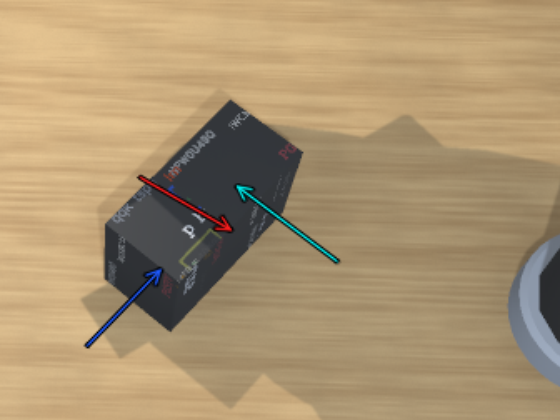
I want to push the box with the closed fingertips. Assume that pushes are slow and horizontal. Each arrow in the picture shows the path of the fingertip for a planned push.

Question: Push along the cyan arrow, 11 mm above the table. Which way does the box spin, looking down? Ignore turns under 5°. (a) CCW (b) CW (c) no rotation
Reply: a

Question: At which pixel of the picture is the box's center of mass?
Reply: (199, 217)

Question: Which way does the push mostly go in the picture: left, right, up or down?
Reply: left

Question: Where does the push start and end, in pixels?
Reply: From (337, 261) to (237, 186)
